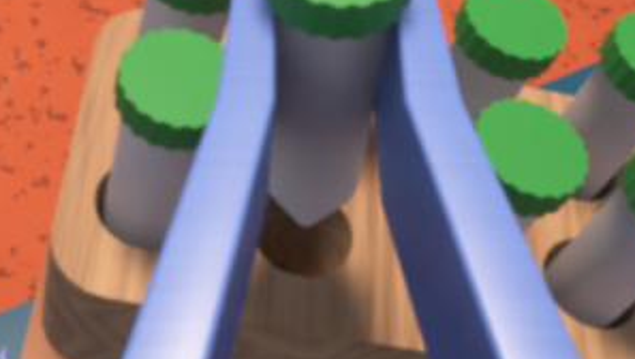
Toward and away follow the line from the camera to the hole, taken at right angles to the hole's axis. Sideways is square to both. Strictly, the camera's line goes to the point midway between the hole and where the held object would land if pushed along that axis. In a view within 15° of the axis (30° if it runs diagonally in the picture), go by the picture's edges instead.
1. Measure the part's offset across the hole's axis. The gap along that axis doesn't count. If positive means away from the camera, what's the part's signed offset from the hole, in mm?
-4.1 mm
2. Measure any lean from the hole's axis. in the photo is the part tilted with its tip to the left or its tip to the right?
right
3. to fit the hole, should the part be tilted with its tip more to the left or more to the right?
left
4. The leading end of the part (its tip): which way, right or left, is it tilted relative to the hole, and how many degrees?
Right, 9°
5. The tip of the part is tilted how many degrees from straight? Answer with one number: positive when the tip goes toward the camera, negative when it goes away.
-6°
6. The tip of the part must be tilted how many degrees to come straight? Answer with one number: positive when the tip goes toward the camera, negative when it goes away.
+6°
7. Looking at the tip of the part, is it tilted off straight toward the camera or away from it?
Away
